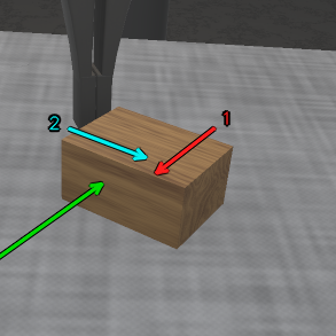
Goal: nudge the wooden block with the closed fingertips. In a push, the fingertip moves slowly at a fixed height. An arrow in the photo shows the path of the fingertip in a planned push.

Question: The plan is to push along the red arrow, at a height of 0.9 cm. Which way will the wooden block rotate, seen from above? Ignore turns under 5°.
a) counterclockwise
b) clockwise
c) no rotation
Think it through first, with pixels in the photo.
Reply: The push goes from [213, 128] to [156, 172].
In the photo, it goes mostly left.
The center of mass is at [145, 173]. Projected to the push's height, it's at [145, 182].
The push's line passes through the center of mass.
Pushing left, through the center of mass, slides it with almost no turn.
Answer: c
